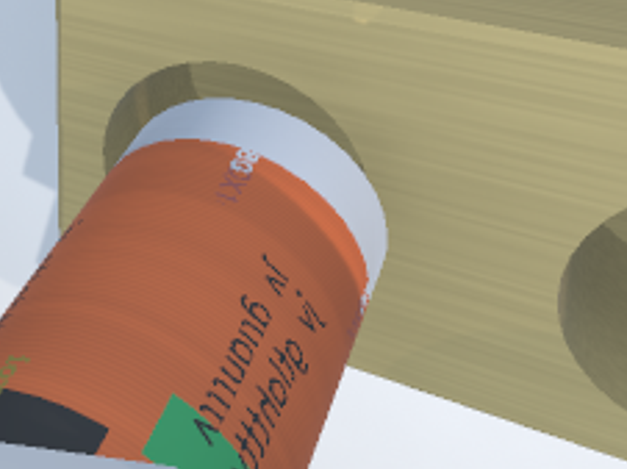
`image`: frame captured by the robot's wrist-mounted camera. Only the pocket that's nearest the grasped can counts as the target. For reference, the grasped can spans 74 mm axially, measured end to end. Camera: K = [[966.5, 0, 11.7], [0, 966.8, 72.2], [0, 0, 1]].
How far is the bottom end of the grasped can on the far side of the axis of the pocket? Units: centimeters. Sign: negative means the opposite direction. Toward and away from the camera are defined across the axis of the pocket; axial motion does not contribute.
-0.2
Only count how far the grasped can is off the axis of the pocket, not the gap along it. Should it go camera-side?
No.
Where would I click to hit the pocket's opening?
(228, 185)
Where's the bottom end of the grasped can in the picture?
(253, 202)
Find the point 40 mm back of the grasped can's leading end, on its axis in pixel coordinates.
(125, 434)
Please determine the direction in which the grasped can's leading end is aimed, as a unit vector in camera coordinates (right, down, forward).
[0.50, -0.51, 0.70]
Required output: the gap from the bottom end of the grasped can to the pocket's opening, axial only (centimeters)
0.3 cm
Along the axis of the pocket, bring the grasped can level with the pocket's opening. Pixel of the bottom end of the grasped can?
(259, 190)
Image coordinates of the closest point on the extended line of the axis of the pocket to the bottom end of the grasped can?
(221, 196)
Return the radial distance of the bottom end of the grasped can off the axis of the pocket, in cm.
0.4 cm
